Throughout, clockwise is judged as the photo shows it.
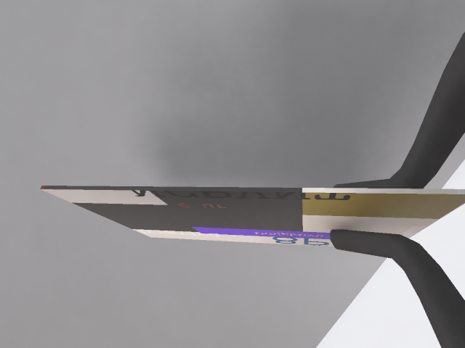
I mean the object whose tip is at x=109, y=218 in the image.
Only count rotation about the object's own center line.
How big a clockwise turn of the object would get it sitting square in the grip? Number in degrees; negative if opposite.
-15
